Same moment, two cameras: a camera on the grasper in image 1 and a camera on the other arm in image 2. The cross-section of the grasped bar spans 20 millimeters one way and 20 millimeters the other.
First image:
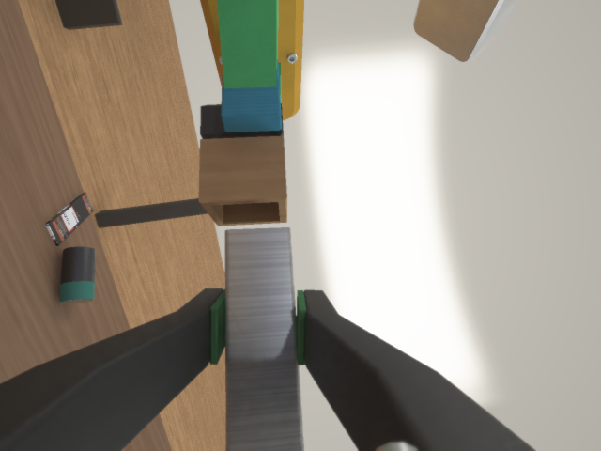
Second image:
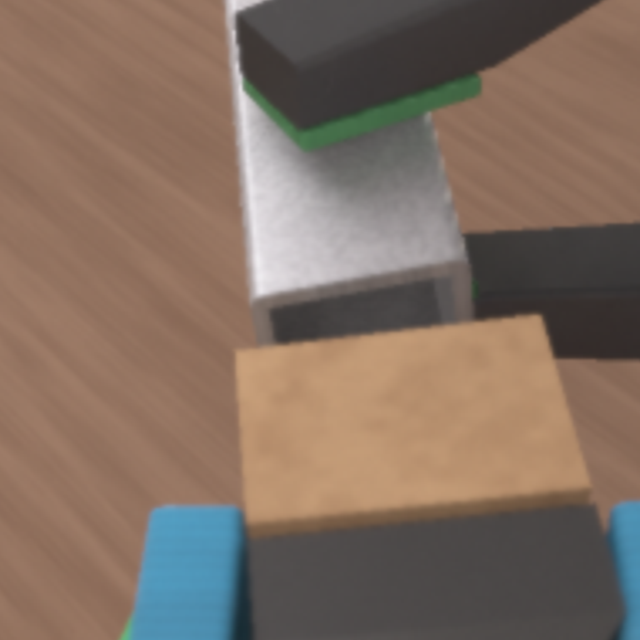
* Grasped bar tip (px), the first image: [258, 236]
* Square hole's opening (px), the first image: [248, 213]
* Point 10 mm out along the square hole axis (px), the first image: [249, 243]
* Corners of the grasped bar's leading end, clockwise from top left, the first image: [224, 229], [291, 227], [286, 241], [230, 244]
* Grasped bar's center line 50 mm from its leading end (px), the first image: [264, 404]
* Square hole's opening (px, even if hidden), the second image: [387, 439]
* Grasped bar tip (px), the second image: [368, 361]
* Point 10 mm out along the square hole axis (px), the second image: [376, 369]
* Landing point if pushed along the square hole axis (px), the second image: [377, 416]
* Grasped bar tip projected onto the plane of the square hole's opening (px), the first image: [257, 214]

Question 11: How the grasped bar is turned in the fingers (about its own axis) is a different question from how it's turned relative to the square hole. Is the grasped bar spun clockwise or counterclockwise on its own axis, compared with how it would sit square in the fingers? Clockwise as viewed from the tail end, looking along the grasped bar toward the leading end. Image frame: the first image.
Clockwise

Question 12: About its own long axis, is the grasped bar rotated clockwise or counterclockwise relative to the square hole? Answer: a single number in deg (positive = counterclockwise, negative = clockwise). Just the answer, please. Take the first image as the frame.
-4

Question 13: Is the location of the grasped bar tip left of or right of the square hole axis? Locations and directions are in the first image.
Right

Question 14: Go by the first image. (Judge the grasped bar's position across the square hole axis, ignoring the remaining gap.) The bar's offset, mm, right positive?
3.1 mm

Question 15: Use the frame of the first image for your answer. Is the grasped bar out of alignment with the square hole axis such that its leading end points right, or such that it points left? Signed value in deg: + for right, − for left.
0

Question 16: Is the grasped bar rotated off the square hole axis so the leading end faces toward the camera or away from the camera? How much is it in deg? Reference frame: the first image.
0 degrees

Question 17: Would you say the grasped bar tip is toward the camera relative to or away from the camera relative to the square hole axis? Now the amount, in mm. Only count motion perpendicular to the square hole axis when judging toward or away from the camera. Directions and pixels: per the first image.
Away, 0.6 mm
